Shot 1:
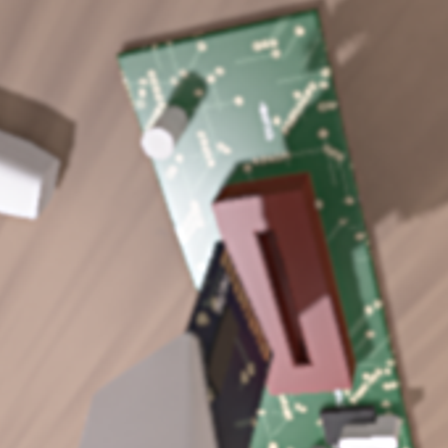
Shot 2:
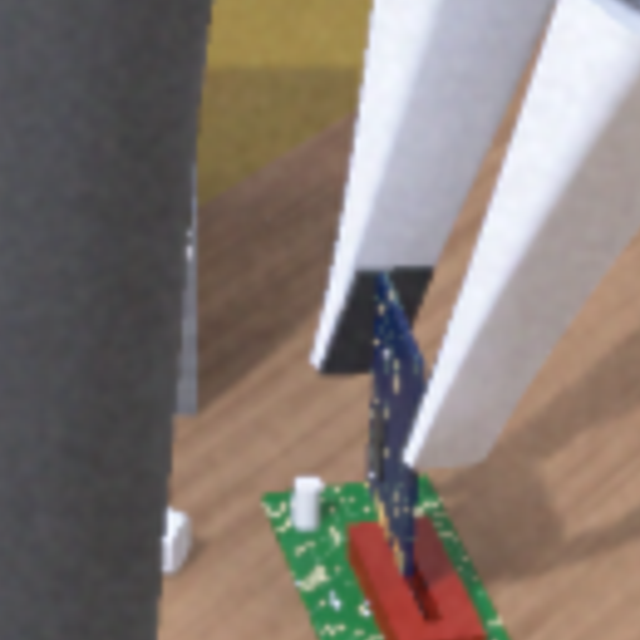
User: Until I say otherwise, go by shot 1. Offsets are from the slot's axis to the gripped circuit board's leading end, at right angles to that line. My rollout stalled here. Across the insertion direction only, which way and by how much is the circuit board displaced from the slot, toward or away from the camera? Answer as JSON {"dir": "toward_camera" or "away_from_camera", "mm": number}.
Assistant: {"dir": "toward_camera", "mm": 2.8}
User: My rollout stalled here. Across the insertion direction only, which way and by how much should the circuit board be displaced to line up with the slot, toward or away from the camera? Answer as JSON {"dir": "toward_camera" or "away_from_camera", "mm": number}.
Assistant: {"dir": "away_from_camera", "mm": 2.8}
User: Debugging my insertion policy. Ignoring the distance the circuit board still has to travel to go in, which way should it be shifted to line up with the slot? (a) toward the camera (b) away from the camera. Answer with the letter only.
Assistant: b
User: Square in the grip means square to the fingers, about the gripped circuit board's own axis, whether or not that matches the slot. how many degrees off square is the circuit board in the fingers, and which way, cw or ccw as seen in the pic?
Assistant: 17° cw
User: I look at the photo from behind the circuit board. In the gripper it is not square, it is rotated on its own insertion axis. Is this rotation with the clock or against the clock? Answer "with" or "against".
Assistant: with
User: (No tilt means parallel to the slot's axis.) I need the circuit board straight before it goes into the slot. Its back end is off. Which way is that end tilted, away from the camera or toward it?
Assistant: Away from the camera.
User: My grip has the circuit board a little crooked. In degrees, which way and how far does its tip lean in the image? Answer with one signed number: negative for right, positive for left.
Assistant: 4°
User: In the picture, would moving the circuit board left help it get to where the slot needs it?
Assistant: No
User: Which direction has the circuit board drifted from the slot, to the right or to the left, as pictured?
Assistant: It has drifted to the left.
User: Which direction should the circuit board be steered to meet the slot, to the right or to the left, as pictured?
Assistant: It should be steered to the right.
